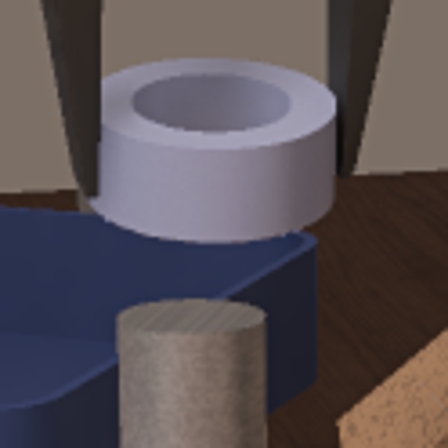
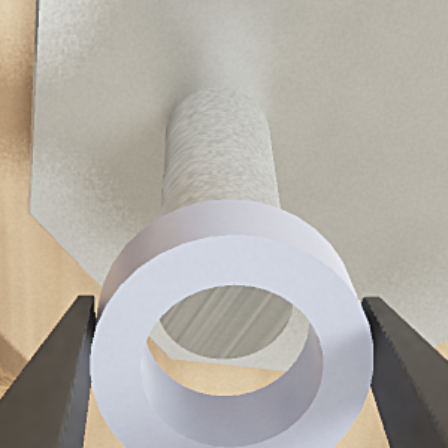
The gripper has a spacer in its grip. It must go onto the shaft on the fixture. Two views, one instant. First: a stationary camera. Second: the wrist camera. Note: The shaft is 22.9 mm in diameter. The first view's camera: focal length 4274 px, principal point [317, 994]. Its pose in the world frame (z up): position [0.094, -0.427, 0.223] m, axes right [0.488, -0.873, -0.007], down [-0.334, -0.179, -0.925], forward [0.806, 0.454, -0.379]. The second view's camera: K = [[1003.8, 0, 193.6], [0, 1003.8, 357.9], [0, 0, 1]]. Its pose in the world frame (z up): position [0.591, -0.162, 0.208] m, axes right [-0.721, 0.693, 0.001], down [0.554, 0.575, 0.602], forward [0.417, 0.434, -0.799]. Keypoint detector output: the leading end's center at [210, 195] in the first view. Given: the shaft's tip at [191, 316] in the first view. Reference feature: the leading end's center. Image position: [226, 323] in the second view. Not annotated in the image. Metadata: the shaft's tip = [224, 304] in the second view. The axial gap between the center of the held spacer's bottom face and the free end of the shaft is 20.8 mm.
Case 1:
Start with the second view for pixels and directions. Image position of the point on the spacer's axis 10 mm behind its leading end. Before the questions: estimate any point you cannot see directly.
[230, 354]
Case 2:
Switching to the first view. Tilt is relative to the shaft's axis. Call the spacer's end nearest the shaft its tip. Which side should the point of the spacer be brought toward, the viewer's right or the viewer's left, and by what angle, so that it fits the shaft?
The viewer's right, 2°
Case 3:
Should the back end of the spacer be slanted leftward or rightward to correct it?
It should be slanted leftward.
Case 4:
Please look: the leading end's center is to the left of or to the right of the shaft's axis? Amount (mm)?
3.3 mm right
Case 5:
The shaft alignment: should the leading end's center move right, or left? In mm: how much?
3.3 mm left
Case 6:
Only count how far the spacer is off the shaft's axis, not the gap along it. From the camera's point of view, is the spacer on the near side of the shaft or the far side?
The near side.
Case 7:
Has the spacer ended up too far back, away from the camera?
No
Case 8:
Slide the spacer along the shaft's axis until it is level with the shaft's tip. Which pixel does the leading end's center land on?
[212, 332]
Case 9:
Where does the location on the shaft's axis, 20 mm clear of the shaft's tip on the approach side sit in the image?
[188, 186]
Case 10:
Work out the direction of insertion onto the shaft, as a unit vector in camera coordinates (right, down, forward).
[0.01, 0.93, 0.38]
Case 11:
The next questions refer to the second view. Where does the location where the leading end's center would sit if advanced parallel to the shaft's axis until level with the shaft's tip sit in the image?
[223, 248]
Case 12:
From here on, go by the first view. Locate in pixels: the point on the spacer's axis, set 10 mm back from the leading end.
[211, 131]
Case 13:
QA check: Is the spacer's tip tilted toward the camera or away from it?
The tip is tilted 10° away from the camera.
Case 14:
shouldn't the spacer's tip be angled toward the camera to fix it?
yes
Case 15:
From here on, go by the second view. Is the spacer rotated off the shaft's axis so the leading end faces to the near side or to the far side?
Far side
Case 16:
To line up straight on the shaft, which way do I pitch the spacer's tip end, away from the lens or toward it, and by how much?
Toward the lens, 10°
